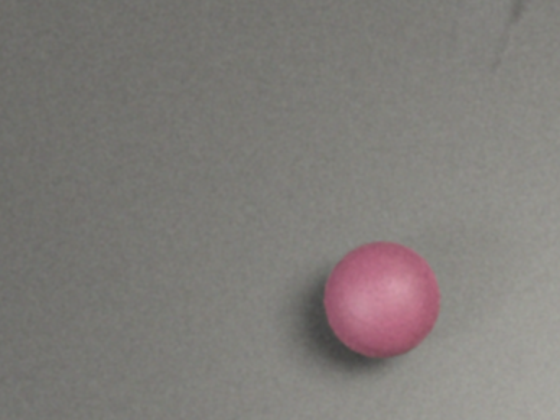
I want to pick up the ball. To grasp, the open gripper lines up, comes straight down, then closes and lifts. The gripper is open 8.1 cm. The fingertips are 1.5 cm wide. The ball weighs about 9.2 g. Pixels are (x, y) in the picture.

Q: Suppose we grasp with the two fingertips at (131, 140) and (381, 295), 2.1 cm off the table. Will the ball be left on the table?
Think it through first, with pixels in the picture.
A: Way in: a finger hits the ball at (389, 285).
Answer: Yes
